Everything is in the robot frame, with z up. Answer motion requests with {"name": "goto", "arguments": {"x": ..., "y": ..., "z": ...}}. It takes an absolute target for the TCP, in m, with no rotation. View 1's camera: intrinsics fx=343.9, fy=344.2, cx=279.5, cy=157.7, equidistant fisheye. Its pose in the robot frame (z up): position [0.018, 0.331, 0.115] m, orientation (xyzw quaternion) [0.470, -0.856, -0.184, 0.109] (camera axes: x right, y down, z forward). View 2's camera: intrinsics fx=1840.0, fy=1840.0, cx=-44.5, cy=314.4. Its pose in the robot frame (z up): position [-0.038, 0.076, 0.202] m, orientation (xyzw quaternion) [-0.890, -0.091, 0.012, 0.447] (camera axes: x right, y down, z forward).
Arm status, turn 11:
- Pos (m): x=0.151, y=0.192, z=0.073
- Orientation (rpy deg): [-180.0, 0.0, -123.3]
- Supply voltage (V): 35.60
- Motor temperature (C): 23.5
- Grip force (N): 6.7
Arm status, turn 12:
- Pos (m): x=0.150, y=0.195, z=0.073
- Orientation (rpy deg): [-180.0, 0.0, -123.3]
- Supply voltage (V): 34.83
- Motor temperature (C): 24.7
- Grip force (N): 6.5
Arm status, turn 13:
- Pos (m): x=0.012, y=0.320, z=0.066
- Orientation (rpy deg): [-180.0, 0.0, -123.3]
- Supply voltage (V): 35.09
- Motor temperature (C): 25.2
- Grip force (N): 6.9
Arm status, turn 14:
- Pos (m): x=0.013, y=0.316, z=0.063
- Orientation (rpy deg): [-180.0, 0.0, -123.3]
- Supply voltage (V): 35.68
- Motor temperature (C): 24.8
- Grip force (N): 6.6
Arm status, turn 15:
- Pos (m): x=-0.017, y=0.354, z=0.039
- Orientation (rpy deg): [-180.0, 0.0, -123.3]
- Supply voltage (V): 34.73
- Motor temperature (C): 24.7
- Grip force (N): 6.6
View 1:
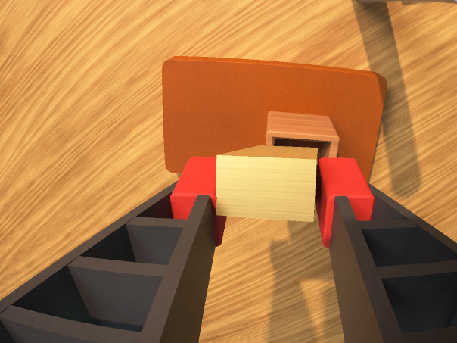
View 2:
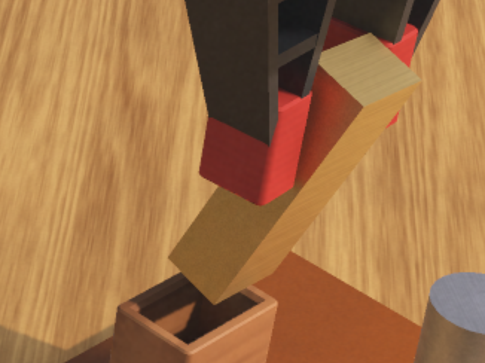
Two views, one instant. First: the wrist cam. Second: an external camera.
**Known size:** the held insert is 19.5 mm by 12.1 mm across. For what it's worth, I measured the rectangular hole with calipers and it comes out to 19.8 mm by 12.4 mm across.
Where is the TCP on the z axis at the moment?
0.039

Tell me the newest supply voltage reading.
34.73 V

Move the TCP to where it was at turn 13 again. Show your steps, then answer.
Now at x=-0.017, y=0.354, z=0.039
Move by x=0.029, y=-0.034, z=0.027
x: -0.017 + 0.029 = 0.012
y: 0.354 - 0.034 = 0.320
z: 0.039 + 0.027 = 0.066
So: {"name": "goto", "arguments": {"x": 0.012, "y": 0.320, "z": 0.066}}

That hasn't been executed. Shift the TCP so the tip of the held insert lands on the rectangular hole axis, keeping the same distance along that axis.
{"name": "goto", "arguments": {"x": -0.020, "y": 0.350, "z": 0.039}}
